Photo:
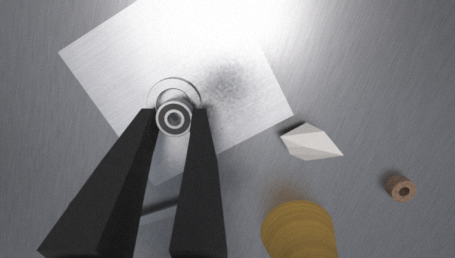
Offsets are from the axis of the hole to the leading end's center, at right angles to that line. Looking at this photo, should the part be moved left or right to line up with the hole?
It should be moved left.
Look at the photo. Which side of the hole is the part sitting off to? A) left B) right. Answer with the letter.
B
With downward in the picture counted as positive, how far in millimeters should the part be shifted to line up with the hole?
-2 mm
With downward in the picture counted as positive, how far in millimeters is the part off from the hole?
+2 mm
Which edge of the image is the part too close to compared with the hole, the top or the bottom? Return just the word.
bottom
